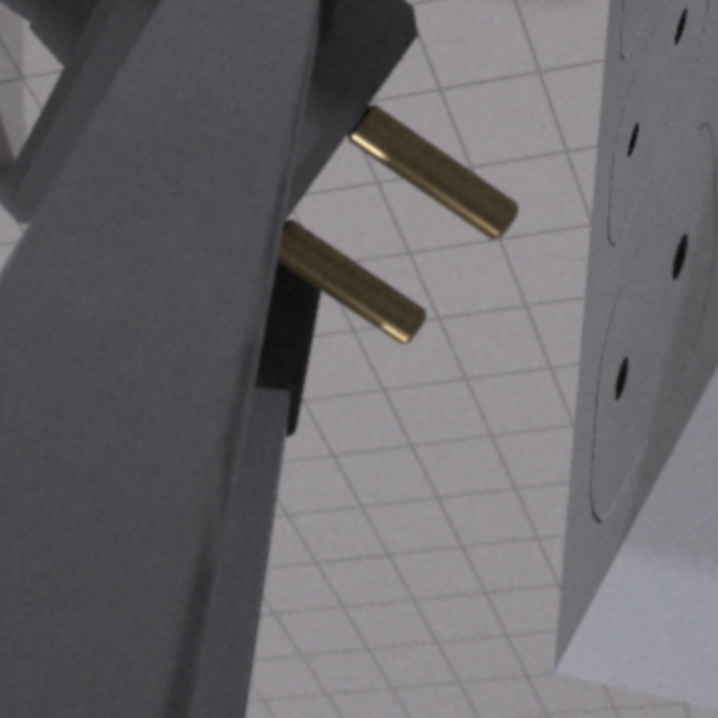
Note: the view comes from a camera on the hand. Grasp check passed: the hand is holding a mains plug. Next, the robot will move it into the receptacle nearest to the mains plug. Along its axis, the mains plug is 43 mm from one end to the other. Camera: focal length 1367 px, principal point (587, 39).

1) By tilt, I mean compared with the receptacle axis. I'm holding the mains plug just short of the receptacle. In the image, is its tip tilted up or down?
Down
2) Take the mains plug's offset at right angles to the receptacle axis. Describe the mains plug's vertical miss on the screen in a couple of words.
Too far down
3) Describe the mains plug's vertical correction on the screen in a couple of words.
Move it up
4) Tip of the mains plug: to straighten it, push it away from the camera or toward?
Toward
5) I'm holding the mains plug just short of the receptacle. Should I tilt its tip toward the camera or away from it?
Toward the camera.
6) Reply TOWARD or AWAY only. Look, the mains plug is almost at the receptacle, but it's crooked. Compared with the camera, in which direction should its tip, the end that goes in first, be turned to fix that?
TOWARD
